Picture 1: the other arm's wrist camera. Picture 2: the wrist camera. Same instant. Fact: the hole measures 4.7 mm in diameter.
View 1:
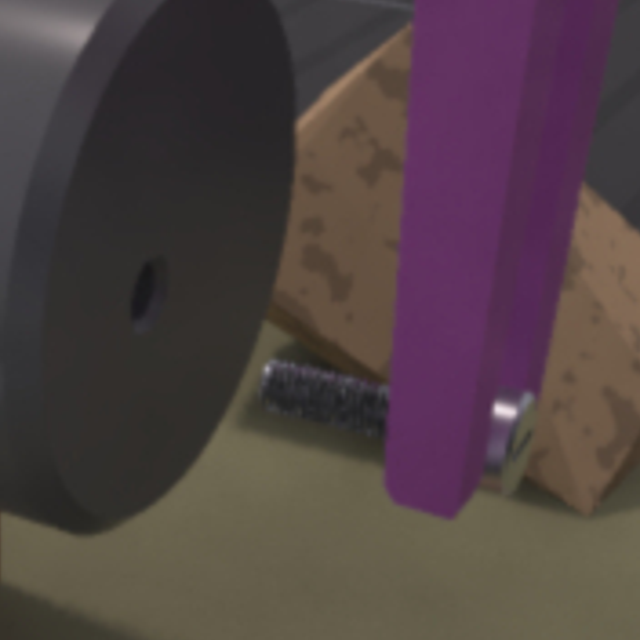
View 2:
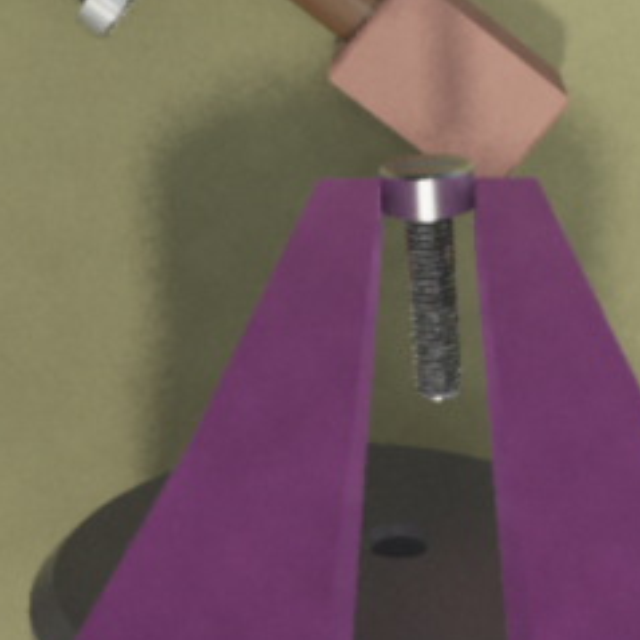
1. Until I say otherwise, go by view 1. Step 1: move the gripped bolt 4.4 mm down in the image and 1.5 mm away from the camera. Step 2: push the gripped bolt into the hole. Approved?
Not yet. That move goes the wrong way. Swing the gripped bolt's rear end 2.5° toward the camera, pivoting on its tip. Shift the gripped bolt 4.4 mm up in the image and 1.5 mm away from the camera. Then slide it straight in.
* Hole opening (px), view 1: (149, 293)
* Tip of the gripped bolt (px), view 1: (268, 383)
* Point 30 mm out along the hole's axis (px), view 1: (522, 387)
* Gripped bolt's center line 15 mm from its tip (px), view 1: (463, 430)
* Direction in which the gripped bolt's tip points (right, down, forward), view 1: [-0.89, -0.22, 0.40]
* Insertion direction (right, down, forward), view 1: [-0.87, -0.24, 0.44]
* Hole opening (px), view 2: (399, 540)
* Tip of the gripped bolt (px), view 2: (438, 390)
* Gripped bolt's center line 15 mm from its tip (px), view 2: (428, 216)
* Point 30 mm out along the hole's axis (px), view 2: (395, 189)
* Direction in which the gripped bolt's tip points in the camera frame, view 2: [0.05, 0.96, 0.27]
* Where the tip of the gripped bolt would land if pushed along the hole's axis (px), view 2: (439, 522)
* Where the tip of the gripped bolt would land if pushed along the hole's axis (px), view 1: (127, 346)
